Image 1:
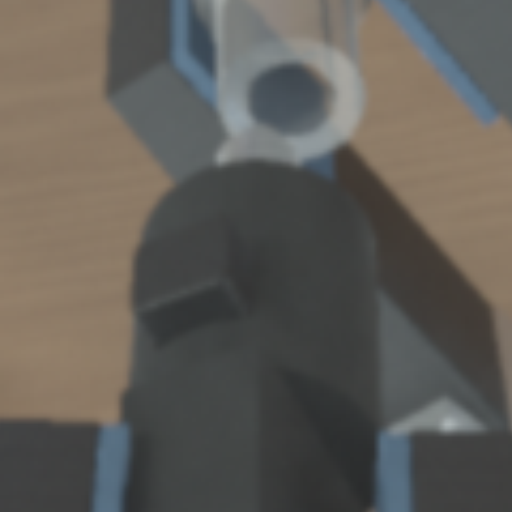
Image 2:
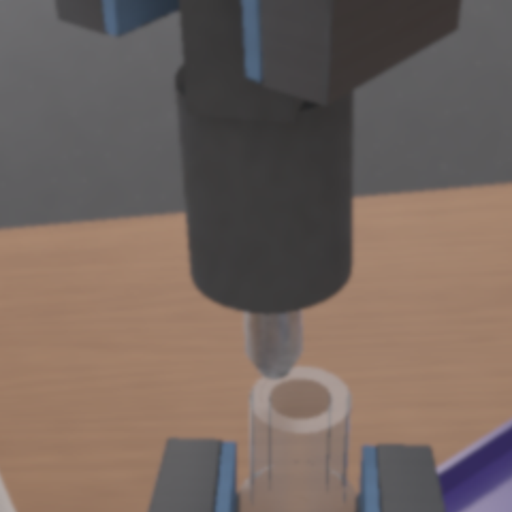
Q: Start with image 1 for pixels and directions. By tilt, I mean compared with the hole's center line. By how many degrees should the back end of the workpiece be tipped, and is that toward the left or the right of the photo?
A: 2°, toward the right.
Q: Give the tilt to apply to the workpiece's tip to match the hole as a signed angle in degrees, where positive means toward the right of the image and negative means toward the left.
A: -2°
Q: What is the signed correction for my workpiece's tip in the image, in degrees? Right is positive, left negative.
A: -2°
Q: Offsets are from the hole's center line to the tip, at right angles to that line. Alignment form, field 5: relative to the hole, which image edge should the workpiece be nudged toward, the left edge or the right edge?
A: Right edge
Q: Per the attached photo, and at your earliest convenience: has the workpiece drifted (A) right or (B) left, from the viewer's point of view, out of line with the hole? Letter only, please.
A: B
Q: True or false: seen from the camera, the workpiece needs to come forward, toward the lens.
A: True
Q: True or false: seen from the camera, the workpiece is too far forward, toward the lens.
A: False
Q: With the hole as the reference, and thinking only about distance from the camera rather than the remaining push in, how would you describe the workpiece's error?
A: Further from the camera than the target
